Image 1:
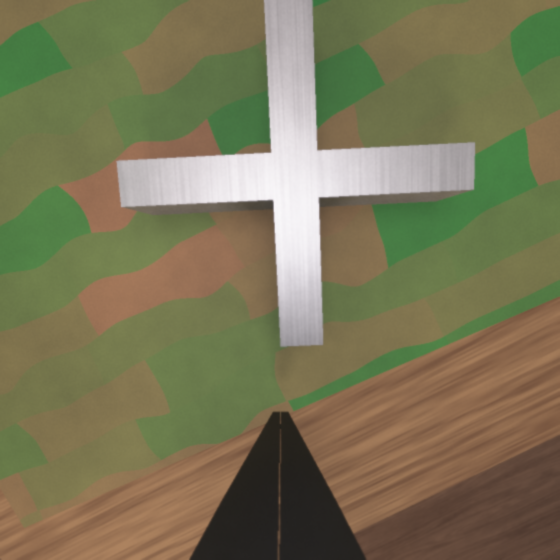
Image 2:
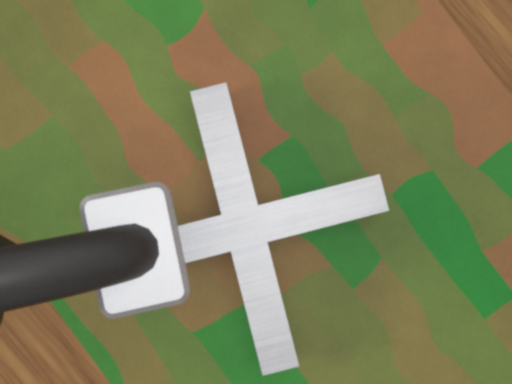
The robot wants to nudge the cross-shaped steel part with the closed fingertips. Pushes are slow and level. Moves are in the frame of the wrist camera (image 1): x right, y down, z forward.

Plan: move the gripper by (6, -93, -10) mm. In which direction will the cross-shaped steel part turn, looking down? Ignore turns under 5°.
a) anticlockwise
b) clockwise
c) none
c

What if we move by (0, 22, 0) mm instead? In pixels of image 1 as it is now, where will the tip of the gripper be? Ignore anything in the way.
(280, 466)

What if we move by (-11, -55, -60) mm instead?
(240, 317)

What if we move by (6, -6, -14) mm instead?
(294, 422)

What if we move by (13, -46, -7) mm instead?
(310, 322)
